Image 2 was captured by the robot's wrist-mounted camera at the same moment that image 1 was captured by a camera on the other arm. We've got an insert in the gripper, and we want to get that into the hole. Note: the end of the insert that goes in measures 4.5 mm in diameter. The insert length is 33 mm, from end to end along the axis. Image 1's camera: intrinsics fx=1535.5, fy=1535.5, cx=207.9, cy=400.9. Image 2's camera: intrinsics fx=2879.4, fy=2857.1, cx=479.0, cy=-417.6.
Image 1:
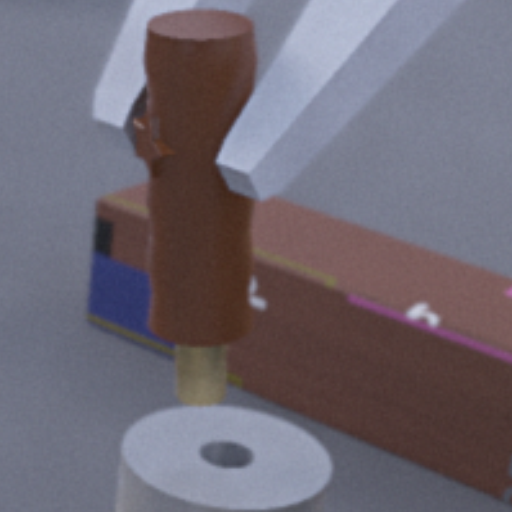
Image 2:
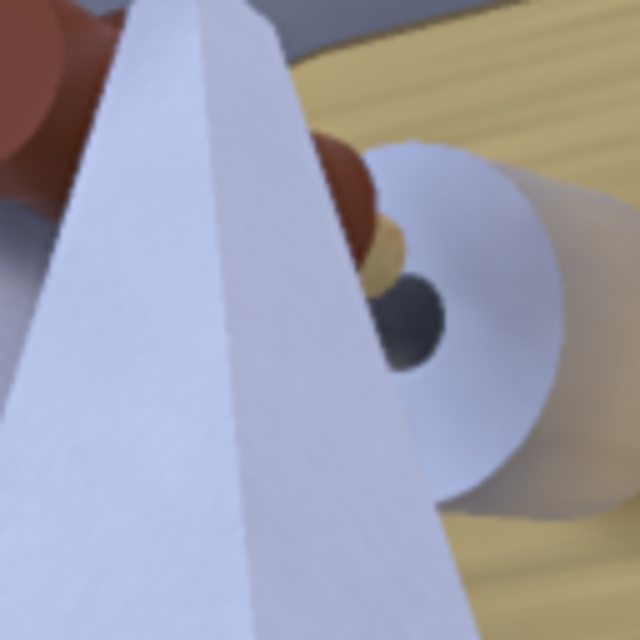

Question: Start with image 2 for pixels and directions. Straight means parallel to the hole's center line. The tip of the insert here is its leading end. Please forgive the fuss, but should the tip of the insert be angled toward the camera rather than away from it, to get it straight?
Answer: No
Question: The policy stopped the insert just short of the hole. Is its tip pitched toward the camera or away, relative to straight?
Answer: Its tip is pitched toward the camera.
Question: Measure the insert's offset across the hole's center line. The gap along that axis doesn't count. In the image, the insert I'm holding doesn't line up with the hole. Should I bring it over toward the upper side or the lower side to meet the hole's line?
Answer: lower
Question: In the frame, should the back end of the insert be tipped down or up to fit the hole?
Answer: down
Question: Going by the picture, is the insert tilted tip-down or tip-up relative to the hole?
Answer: tip-down
